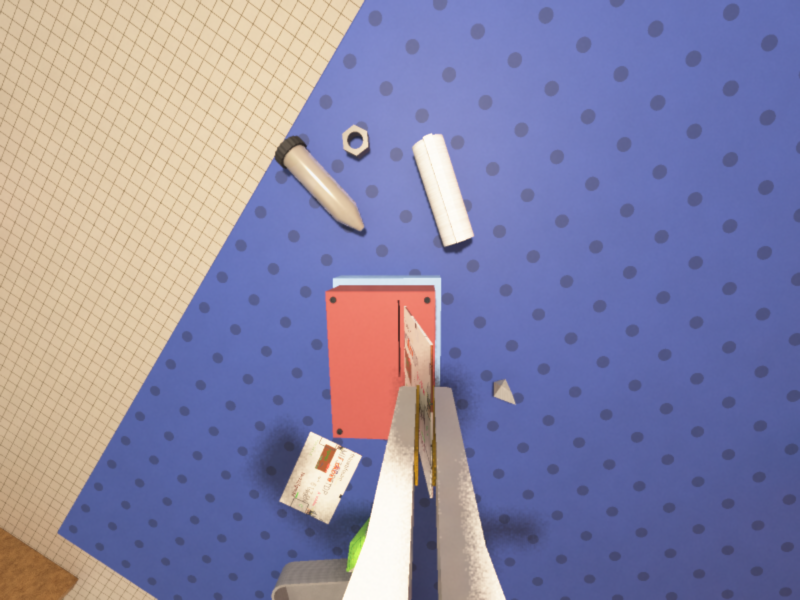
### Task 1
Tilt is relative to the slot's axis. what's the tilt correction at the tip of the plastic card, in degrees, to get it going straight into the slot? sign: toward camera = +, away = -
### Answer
+5°
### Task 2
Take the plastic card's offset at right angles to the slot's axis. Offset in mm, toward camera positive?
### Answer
2.2 mm
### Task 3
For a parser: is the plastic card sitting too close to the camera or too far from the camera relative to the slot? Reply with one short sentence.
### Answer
It is too close to the camera.
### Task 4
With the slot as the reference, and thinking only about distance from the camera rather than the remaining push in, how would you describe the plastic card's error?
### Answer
Closer to the camera than the target
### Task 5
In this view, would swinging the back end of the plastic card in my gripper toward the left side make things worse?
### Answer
No
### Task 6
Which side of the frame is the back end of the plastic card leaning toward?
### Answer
Right
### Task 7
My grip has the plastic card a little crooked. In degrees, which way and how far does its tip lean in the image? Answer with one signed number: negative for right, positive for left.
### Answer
9°
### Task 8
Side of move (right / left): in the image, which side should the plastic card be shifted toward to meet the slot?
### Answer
Left
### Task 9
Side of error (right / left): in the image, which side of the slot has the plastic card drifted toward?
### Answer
Right
